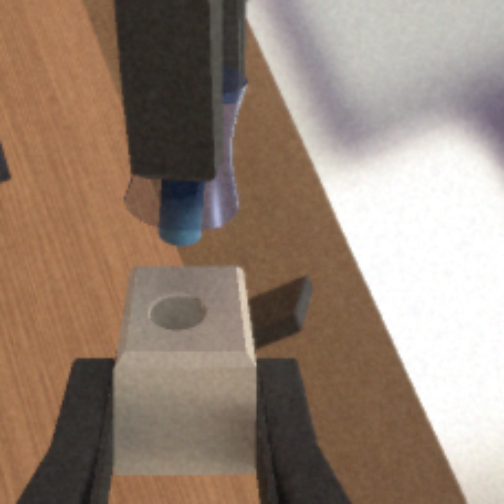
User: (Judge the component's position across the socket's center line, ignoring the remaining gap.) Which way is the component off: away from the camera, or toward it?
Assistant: away
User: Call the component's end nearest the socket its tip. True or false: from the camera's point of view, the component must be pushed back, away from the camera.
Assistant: False
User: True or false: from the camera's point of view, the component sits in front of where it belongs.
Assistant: False
